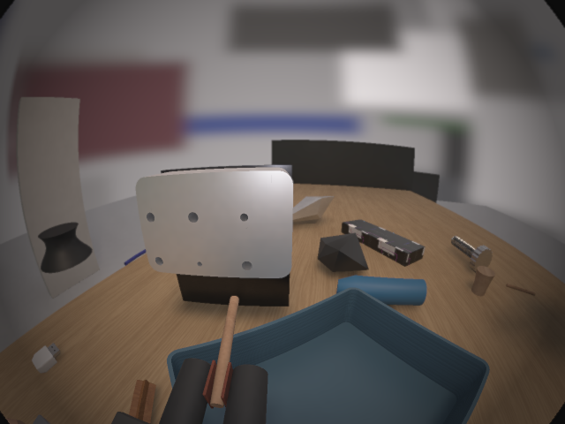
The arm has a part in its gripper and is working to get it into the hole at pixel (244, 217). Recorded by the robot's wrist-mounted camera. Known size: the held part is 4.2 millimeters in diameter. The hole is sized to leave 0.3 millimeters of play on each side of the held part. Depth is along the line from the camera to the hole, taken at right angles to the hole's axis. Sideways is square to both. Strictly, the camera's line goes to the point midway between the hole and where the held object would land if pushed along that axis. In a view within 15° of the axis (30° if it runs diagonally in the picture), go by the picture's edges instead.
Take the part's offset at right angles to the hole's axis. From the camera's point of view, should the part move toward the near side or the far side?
Toward the near side.

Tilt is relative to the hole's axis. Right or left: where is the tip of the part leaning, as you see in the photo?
left

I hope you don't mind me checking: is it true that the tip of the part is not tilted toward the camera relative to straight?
No

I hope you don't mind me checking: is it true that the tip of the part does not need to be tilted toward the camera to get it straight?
Yes

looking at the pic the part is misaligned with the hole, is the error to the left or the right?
to the right

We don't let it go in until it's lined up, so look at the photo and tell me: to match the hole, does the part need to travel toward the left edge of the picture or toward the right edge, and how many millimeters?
Toward the left edge, 10 mm

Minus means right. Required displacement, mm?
10 mm
